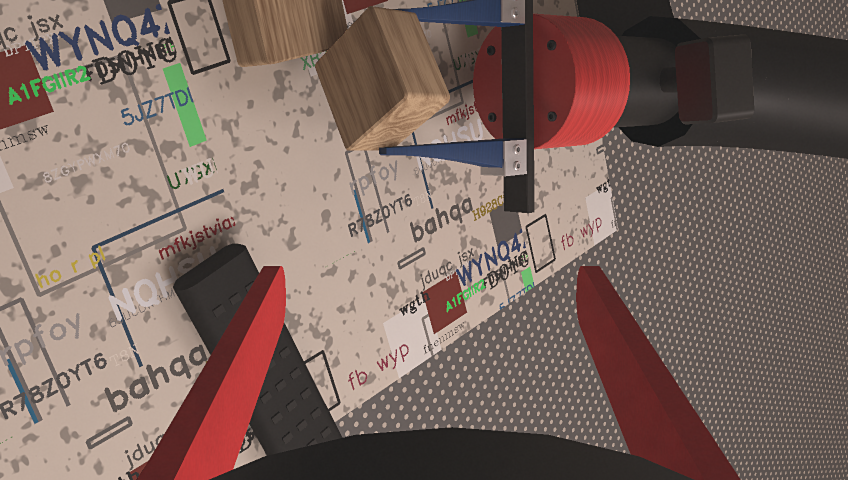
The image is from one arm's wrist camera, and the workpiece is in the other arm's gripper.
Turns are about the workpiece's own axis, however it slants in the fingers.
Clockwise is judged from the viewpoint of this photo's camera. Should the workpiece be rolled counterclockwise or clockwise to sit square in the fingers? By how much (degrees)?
Clockwise, 30.6°
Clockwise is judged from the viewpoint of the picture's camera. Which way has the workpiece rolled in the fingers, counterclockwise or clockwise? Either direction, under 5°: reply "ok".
Counterclockwise
